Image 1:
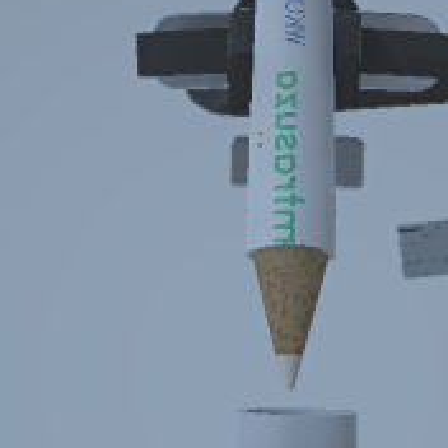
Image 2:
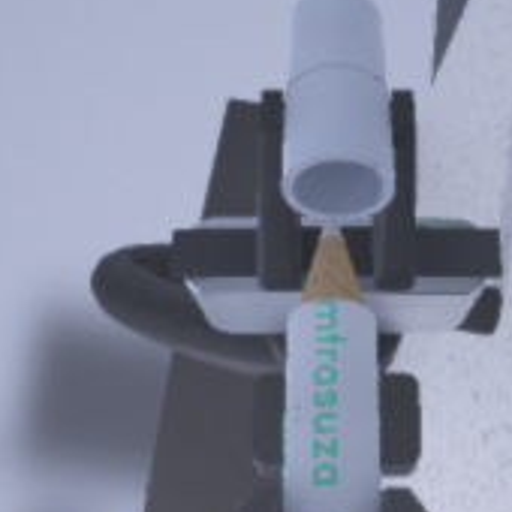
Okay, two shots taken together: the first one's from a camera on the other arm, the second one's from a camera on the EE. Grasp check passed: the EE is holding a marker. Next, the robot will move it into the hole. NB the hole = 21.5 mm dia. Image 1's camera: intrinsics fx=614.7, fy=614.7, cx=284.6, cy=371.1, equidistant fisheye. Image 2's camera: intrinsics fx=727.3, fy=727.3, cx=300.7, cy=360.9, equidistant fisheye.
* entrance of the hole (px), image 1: [296, 411]
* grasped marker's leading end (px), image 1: [288, 390]
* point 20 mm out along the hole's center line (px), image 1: [297, 317]
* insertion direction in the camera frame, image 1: [-0.01, 1.00, 0.00]
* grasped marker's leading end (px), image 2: [331, 218]
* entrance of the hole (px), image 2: [338, 189]
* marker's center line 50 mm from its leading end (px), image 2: [332, 417]
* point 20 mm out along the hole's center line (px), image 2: [339, 263]
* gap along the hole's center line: 5 mm
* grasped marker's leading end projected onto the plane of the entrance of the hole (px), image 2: [331, 202]
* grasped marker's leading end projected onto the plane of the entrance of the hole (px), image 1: [288, 413]

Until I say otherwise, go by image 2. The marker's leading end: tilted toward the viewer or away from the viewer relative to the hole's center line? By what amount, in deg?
away, 4°

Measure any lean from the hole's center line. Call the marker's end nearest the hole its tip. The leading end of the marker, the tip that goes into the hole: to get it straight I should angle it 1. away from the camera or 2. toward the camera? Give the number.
2

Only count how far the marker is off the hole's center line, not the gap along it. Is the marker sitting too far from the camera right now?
Yes

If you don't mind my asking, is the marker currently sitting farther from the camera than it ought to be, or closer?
farther
